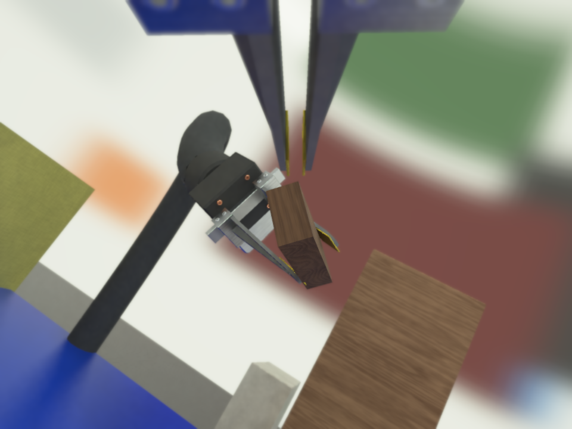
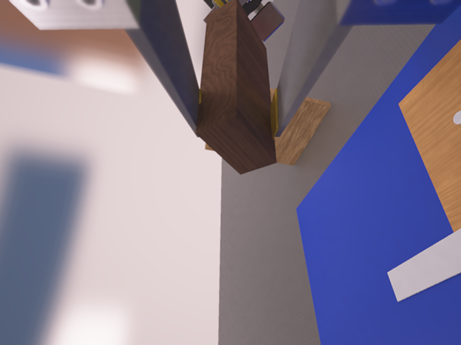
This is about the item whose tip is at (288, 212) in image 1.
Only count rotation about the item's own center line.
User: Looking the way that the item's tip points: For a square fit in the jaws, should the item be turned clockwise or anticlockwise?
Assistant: Clockwise
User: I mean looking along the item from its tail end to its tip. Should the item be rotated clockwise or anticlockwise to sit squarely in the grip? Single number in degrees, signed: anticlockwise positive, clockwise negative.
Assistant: -31
